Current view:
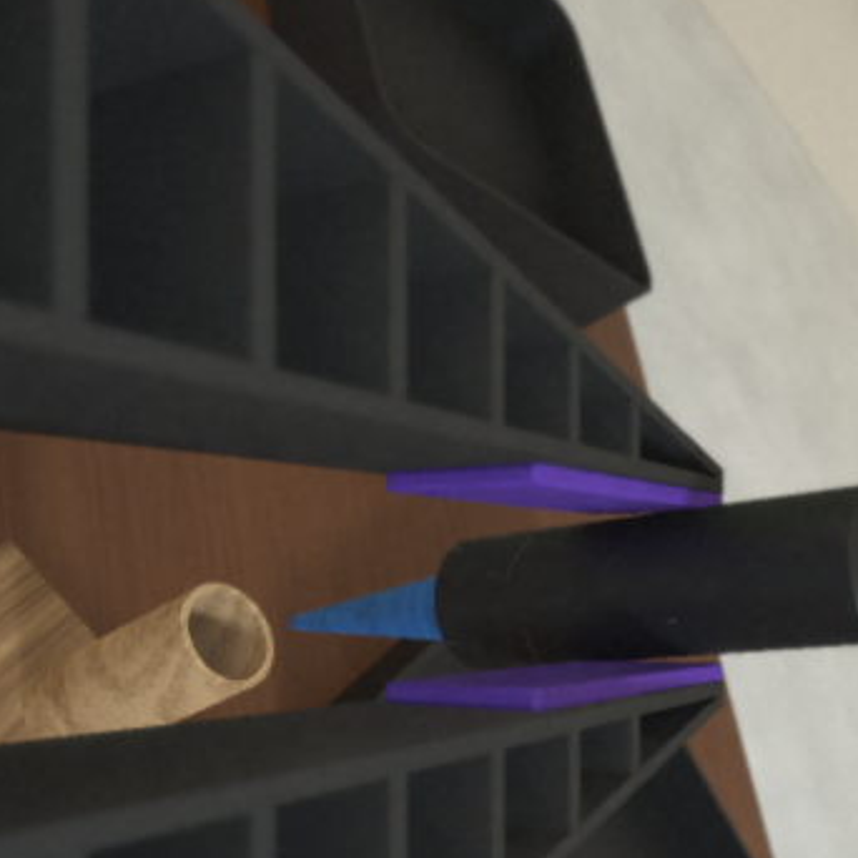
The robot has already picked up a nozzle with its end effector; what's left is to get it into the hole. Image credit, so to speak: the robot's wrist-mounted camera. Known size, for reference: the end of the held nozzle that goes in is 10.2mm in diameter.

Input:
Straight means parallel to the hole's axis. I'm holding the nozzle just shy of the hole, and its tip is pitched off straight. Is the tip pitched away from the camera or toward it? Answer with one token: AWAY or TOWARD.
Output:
AWAY

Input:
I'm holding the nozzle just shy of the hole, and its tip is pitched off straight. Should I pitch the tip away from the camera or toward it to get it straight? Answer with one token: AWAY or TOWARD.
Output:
TOWARD

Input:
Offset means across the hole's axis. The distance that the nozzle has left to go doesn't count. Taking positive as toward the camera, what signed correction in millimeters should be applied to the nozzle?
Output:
+7 mm

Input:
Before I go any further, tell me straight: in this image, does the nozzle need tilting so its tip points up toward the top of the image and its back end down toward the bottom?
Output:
No

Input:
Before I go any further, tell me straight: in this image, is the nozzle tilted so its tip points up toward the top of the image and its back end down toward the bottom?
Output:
Yes

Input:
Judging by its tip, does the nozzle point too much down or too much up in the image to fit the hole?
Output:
up
